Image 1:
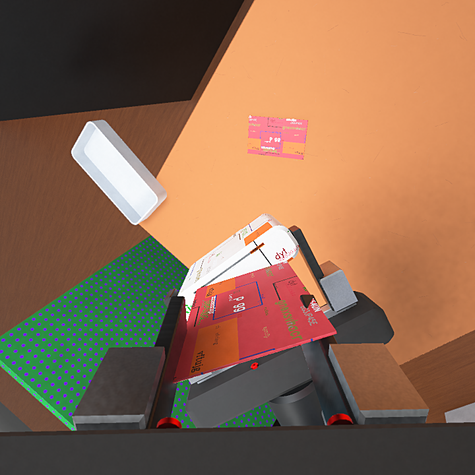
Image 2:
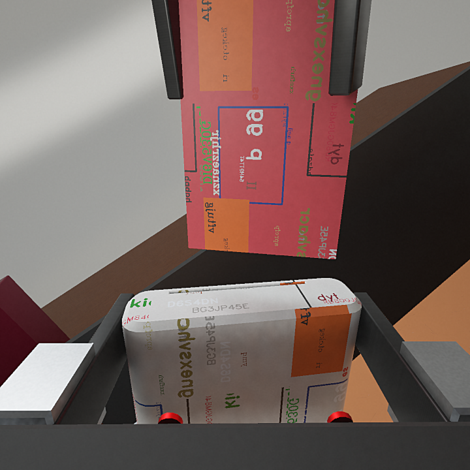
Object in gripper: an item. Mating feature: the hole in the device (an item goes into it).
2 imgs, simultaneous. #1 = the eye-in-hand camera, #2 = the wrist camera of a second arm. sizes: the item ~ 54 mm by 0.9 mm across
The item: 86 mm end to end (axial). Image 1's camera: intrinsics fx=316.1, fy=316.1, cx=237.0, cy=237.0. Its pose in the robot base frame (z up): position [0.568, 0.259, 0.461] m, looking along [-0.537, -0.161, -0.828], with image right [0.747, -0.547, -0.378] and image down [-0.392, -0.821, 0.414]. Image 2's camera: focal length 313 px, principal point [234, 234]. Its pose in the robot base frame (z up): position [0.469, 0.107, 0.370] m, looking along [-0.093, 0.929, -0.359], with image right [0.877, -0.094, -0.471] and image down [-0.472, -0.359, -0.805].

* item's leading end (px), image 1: [241, 275]
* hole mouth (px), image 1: [228, 268]
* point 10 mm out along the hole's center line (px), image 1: [228, 273]
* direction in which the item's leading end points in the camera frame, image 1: [-0.02, -0.18, 0.98]
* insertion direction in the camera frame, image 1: [-0.02, -0.18, 0.98]
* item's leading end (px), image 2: [259, 253]
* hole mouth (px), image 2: [239, 287]
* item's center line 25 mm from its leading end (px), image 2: [261, 186]
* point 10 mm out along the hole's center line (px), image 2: [239, 264]
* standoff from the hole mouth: 16.2 mm
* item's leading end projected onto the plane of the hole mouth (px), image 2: [258, 291]
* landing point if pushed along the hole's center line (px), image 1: [240, 267]
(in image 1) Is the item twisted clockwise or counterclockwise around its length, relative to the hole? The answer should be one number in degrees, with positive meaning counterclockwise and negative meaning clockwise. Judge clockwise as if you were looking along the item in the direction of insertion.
-18.5
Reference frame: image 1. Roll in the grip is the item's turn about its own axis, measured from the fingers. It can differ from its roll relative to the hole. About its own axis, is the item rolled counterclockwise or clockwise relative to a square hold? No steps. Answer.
counterclockwise
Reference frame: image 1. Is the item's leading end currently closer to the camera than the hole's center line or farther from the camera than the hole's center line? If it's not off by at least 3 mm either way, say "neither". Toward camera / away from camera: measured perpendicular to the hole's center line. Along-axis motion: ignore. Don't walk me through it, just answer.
neither
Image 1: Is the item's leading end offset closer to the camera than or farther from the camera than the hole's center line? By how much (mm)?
0.2 mm closer
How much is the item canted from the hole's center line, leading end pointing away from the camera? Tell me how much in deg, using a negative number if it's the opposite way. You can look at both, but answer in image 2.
0.0
